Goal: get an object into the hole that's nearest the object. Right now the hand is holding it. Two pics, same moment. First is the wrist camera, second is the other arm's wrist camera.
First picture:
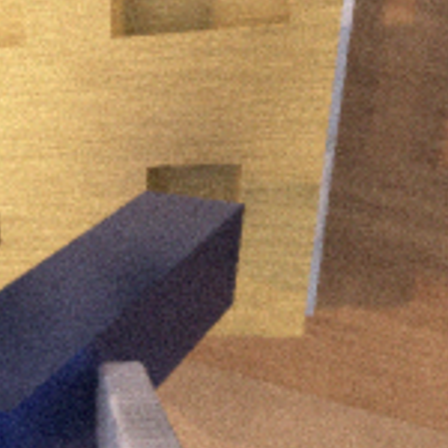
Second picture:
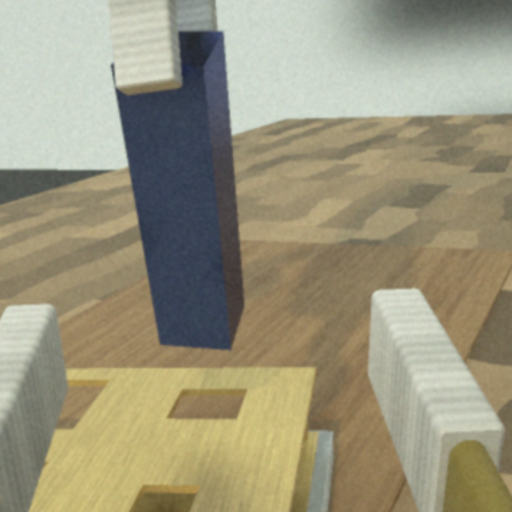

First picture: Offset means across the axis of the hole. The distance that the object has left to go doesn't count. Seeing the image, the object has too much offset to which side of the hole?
The right
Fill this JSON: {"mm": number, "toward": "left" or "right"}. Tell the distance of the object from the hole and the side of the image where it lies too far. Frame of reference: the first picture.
{"mm": 1.5, "toward": "right"}
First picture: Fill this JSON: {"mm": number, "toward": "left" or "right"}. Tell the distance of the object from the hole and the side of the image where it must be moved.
{"mm": 1.5, "toward": "left"}
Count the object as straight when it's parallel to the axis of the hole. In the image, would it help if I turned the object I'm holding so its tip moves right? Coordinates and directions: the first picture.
No
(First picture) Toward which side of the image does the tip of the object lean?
Right
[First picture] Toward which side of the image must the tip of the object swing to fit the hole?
Left
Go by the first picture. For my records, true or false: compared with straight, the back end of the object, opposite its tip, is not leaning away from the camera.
False
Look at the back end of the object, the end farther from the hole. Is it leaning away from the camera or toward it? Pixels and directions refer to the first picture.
Away
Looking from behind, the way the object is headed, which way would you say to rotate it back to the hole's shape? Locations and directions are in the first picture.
Counterclockwise.
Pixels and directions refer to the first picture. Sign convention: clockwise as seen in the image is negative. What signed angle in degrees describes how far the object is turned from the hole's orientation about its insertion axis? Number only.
-3
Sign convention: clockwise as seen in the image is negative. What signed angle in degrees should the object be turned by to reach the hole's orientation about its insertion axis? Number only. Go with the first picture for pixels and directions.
3
